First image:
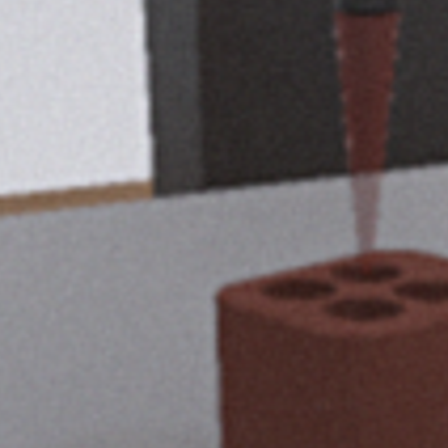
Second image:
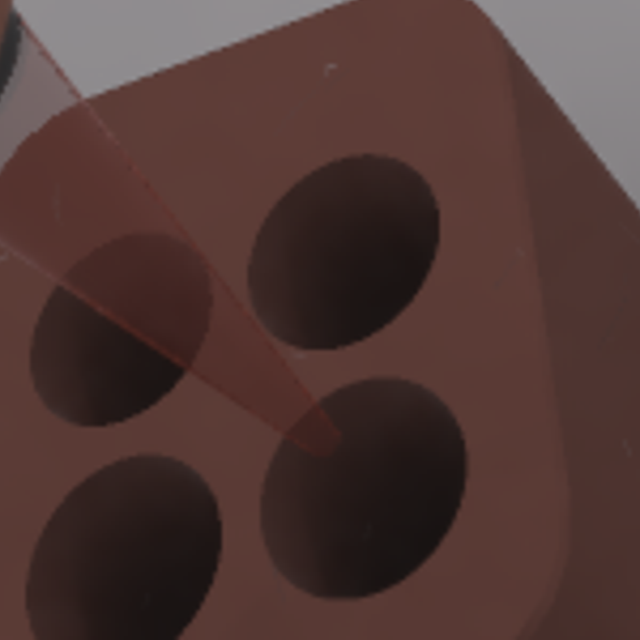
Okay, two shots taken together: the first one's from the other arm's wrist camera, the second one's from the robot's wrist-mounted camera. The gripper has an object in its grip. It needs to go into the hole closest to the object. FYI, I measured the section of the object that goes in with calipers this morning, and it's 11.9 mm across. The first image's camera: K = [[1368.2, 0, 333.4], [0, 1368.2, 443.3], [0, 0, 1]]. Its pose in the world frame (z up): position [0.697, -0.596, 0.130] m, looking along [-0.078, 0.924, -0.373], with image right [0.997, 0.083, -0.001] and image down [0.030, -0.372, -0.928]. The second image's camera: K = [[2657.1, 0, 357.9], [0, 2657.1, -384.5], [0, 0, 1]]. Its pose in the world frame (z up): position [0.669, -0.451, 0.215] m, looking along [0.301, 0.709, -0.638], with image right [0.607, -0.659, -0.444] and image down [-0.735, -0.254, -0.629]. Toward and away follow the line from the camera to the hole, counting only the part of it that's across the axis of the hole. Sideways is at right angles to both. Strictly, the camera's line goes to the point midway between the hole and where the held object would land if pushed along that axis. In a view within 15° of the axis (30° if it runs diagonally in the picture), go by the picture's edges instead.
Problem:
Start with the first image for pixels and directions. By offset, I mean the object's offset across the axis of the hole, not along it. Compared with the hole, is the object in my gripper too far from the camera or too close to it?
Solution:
It's too close to the camera.

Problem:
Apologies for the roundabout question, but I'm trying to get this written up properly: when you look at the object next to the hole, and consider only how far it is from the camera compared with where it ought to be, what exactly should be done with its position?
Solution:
Move it farther from the camera
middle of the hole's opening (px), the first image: (363, 308)
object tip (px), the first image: (365, 273)
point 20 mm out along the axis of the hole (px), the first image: (364, 210)
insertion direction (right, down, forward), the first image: [0.00, 0.93, 0.37]
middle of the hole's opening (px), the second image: (362, 485)
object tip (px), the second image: (324, 441)
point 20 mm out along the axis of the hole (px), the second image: (230, 361)
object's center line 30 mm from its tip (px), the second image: (108, 237)
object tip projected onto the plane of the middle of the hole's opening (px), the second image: (372, 486)
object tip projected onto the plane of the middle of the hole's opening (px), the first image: (365, 309)
